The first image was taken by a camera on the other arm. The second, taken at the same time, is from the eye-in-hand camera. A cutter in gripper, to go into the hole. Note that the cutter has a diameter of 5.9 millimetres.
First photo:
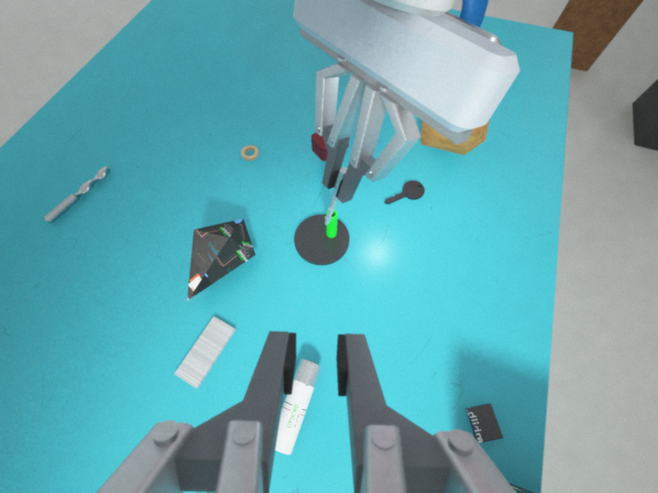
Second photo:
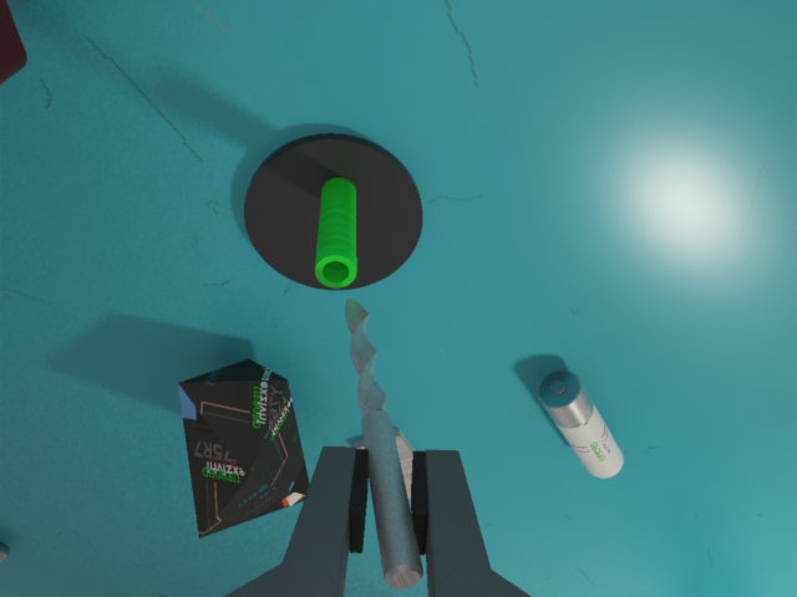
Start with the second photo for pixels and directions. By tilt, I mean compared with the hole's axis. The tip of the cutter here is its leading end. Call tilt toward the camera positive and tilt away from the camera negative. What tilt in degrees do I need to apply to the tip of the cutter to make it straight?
+8°
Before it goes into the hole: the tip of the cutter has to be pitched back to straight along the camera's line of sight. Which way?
Toward the lens
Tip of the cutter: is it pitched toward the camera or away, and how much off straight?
Away, 8°
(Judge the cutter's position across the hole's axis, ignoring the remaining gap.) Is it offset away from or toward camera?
Away
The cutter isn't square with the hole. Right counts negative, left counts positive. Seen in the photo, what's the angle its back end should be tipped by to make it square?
5°
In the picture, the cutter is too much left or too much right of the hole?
Too much right
